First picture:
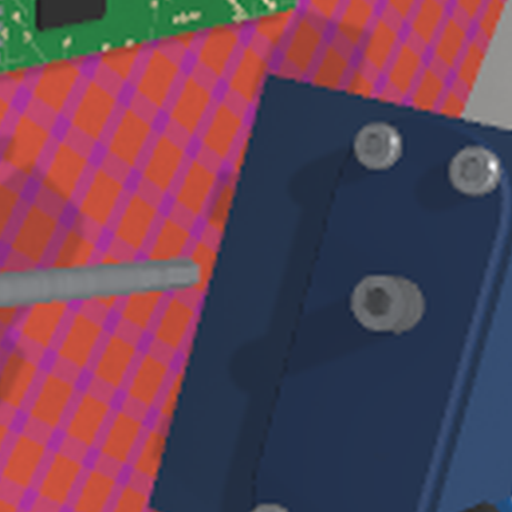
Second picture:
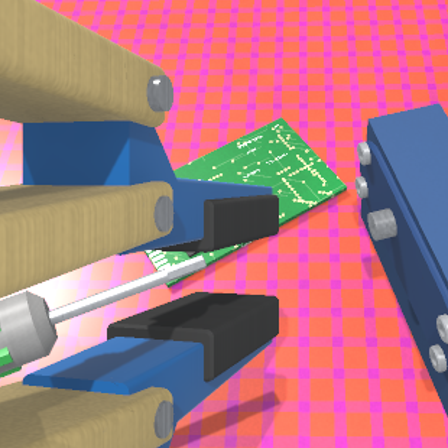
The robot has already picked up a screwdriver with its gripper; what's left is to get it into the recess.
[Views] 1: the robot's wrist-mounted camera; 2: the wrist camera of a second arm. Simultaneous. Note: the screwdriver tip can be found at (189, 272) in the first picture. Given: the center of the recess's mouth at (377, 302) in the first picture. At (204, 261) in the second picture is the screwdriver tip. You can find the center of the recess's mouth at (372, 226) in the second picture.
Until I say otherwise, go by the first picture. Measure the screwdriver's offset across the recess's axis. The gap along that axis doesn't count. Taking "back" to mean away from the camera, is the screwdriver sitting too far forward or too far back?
too far forward
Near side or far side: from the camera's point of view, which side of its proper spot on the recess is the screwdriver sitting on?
Near side
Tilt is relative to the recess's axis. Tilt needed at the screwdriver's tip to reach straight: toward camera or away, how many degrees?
Away, 1.7°
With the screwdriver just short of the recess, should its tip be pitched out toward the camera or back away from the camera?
Back away from the camera
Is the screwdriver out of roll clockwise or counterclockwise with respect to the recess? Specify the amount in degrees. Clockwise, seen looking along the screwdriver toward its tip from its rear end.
Hard to tell from this view: somewhere between 11.0° clockwise and 24.0° counterclockwise. A closer look or another angle would help.
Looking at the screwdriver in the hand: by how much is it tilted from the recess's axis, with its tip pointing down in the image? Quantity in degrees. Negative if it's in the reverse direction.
-7.9
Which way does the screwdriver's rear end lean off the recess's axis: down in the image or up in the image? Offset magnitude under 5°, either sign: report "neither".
Down
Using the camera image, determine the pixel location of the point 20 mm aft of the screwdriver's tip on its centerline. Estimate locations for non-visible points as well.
(73, 283)
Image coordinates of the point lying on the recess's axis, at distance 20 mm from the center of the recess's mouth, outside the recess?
(294, 291)
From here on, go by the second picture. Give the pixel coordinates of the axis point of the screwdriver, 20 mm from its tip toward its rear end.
(127, 289)
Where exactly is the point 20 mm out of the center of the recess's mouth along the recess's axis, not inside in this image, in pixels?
(298, 244)
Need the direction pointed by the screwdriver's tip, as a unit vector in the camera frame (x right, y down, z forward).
[0.92, -0.32, 0.22]
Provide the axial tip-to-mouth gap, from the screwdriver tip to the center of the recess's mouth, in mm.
44.1
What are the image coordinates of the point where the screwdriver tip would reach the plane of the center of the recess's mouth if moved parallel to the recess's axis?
(371, 221)
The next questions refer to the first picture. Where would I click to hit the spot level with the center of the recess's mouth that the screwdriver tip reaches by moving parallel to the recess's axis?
(387, 298)
